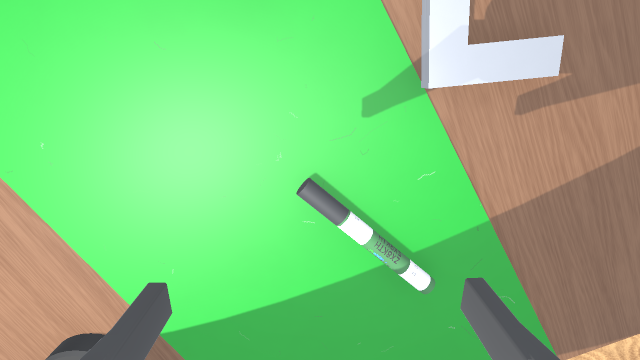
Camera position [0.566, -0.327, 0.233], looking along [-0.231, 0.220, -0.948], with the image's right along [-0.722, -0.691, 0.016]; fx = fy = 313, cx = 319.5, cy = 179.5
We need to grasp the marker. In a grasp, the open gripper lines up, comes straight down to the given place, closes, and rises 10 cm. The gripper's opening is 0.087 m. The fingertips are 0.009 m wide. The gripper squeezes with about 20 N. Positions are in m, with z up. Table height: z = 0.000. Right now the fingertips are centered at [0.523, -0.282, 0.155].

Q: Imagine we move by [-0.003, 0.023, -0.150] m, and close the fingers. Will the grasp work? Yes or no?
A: No

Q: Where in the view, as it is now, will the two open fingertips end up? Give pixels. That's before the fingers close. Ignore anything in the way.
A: [241, 185] and [354, 184]

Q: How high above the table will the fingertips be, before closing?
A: 0.005 m

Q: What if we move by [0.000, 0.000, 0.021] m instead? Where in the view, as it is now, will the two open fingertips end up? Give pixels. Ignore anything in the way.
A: [131, 357] and [500, 350]

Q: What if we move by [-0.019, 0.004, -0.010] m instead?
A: [222, 317] and [473, 313]

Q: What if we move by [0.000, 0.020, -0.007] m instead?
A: [144, 319] and [405, 314]

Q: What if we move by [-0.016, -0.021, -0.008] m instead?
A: [261, 268] and [532, 264]
